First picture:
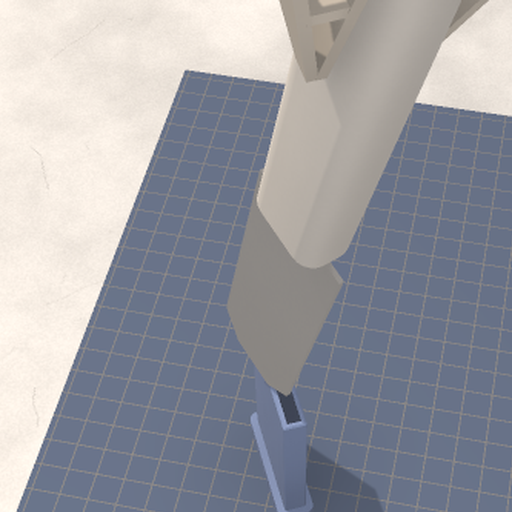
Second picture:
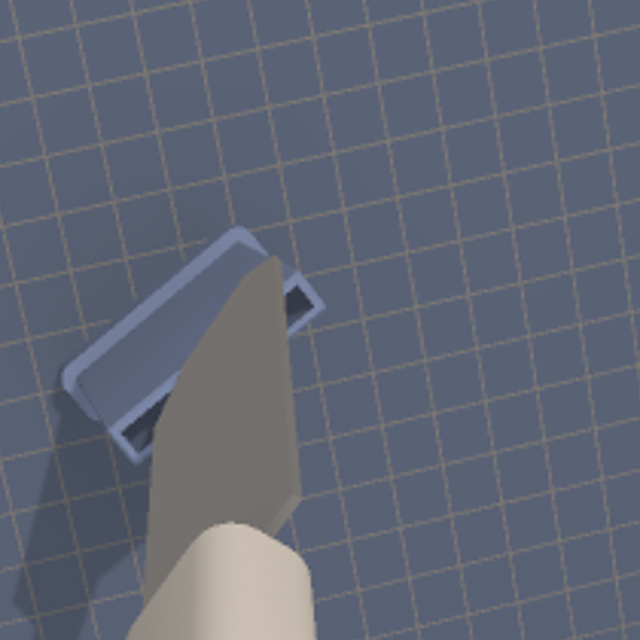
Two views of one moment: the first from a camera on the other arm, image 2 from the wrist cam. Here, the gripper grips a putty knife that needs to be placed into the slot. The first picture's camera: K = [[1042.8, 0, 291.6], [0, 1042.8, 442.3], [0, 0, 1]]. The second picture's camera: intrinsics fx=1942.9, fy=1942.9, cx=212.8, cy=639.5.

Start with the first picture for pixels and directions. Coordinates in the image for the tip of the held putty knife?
(253, 361)
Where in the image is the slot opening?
(278, 374)
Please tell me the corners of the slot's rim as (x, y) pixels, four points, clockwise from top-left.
(257, 331), (271, 328), (301, 421), (287, 424)
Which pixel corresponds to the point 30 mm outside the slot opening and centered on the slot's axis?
(277, 298)
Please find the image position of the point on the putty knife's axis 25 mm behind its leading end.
(267, 322)
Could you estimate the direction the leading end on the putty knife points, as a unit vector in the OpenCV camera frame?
[-0.16, 0.28, 0.95]
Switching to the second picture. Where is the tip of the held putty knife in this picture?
(215, 321)
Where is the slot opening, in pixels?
(217, 369)
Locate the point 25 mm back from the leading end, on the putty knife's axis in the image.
(216, 403)
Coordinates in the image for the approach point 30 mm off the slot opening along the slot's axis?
(261, 410)
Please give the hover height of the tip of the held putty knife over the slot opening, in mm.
2.8 mm
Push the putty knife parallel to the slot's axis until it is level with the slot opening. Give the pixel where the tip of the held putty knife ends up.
(212, 318)
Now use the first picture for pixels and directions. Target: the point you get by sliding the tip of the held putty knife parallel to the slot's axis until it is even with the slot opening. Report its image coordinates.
(254, 368)
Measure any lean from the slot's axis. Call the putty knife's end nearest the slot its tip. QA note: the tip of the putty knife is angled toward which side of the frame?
Left
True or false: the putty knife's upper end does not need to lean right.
true
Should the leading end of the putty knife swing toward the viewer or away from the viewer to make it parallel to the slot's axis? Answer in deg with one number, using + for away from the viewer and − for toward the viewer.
-14
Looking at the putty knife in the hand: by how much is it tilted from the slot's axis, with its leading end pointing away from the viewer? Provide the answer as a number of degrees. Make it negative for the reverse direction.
14
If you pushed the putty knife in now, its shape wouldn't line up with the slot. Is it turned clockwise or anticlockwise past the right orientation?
It's turned anticlockwise past it.
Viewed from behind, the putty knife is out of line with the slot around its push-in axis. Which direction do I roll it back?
Clockwise
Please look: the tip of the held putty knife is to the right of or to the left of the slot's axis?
left
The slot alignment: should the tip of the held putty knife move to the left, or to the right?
right
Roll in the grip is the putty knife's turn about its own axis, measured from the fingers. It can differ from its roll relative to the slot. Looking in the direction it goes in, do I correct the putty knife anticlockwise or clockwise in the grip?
clockwise
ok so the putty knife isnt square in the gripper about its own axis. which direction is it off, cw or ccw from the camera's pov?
ccw
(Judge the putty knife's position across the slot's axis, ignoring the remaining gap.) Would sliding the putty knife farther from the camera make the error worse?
Yes
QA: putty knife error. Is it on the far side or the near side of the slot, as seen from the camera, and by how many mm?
Far side, 2.2 mm
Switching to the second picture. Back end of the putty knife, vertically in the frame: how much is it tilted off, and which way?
14°, down
